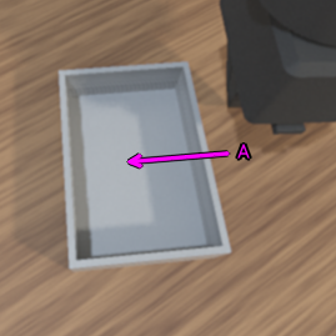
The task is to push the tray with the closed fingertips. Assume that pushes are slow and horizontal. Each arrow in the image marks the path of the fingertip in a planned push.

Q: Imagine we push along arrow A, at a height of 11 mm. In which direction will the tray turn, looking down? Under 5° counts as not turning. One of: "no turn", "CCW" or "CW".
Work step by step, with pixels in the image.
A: The push goes from (227, 153) to (129, 161).
In the image, it goes mostly left.
The center of mass is at (132, 163).
The push's line passes through the center of mass.
Pushing left, through the center of mass, slides it with almost no turn.
Answer: no turn
